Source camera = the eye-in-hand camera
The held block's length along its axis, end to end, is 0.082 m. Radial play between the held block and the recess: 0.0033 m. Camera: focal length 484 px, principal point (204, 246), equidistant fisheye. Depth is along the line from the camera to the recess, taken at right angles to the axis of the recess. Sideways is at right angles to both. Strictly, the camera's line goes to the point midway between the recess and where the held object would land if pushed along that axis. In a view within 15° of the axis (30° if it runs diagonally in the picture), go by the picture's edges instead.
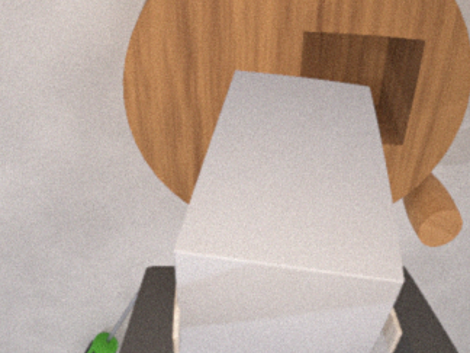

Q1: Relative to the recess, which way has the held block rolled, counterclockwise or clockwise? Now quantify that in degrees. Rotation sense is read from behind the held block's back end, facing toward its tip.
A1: clockwise, 1 degree

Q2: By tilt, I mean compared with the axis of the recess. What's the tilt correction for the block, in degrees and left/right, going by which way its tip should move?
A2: 10° left
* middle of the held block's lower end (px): (295, 134)
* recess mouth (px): (358, 92)
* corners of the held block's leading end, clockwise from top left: (235, 70), (369, 86), (346, 192), (231, 177)
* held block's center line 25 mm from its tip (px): (292, 177)
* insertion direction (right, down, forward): [0.00, -0.69, 0.72]
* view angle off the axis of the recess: 31 degrees
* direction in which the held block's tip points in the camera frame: [0.19, -0.69, 0.70]
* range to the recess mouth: 19.9 cm
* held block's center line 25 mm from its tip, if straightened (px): (308, 177)
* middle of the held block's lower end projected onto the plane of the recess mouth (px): (283, 92)
